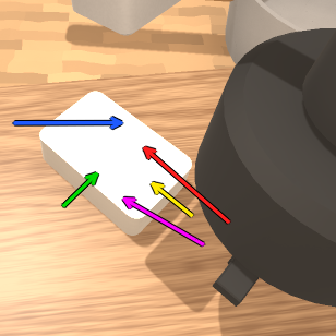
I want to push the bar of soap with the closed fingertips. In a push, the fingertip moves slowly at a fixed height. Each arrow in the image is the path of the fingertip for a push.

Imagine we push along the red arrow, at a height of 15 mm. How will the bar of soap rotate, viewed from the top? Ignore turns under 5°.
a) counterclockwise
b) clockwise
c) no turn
a
